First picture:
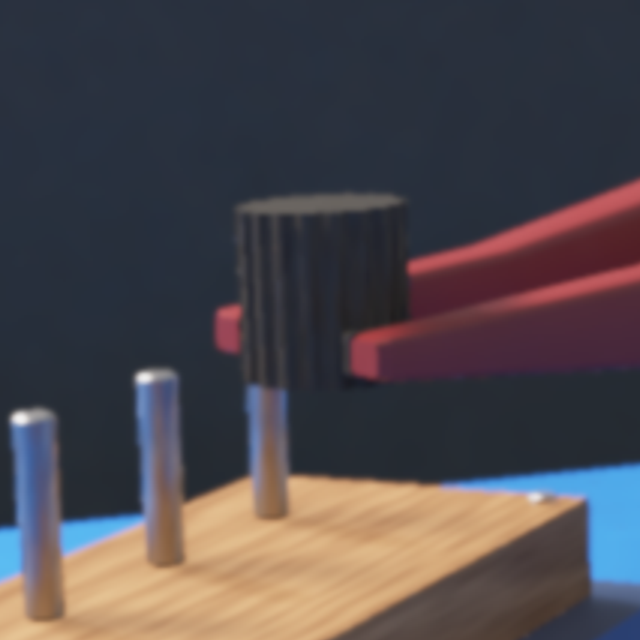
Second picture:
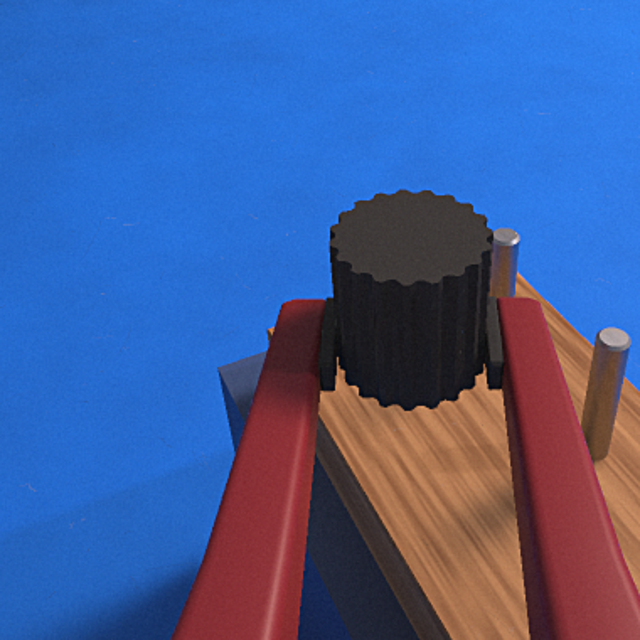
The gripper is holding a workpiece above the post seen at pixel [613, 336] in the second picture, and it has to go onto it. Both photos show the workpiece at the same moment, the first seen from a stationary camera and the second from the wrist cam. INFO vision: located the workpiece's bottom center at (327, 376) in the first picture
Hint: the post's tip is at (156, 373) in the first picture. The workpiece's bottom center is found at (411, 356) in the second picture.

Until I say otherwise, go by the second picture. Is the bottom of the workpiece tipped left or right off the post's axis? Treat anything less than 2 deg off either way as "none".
none
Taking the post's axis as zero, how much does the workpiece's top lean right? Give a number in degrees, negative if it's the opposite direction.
0
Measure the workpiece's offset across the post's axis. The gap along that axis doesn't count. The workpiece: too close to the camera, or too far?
Too close
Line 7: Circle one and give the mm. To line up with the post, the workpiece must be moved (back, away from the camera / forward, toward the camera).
Back, away from the camera, 12.3 mm
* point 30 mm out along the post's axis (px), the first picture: (145, 169)
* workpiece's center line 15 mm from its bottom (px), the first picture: (323, 268)
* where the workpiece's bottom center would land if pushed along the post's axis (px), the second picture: (412, 367)
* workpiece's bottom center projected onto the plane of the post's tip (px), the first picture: (328, 394)
